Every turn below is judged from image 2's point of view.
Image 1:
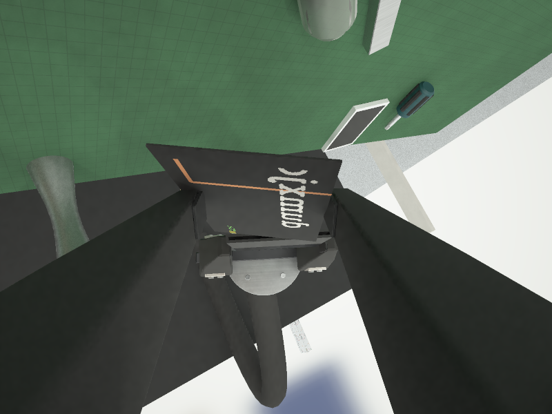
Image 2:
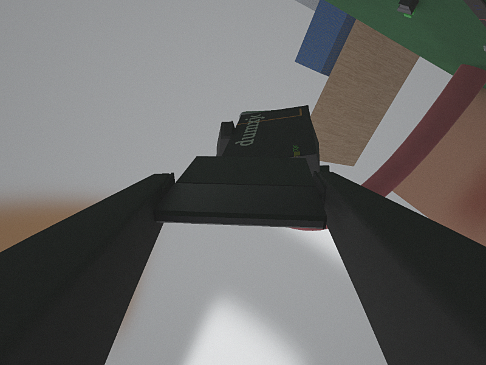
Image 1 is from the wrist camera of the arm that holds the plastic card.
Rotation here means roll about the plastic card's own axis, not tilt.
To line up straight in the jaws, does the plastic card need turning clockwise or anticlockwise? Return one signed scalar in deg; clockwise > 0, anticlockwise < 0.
8
